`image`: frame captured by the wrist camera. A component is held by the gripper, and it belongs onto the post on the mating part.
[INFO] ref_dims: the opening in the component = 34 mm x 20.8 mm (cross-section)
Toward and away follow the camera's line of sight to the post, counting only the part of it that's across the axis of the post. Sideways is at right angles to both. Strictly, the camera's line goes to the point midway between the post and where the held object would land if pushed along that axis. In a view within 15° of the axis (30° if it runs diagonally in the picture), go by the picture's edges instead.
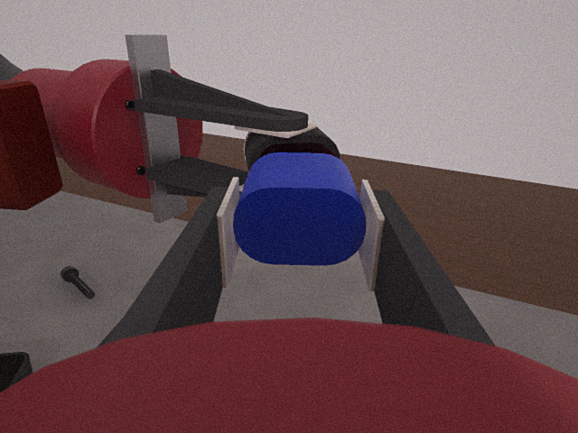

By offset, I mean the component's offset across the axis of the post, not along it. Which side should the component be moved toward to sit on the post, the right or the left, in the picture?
right

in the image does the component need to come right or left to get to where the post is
right

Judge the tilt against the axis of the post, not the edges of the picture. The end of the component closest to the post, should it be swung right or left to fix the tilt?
It should be swung left.

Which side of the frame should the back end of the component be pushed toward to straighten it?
Right

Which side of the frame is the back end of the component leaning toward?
Left
